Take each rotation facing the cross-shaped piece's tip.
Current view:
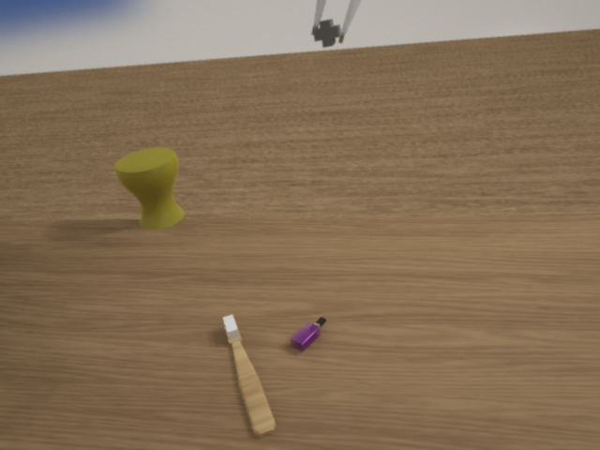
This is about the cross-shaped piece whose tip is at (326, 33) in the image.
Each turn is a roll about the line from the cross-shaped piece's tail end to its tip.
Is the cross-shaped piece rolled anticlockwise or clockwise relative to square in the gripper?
Anticlockwise
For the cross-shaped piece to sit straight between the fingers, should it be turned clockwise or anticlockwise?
Clockwise
